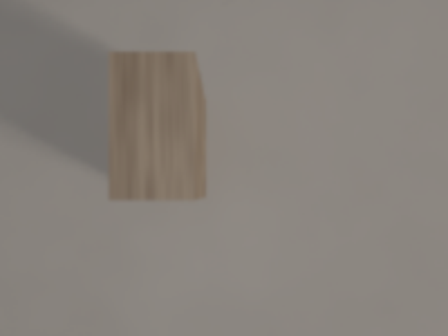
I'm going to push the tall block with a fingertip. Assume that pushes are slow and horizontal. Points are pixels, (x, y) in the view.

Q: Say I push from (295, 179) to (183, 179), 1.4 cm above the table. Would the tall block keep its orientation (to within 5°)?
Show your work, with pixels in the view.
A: In the view, it goes mostly left.
The center of mass is at (167, 139). Projected to the push's height, it's at (174, 145).
The push's line passes below the center of mass.
Pushing left, below the center of mass, turns it clockwise.
Answer: No
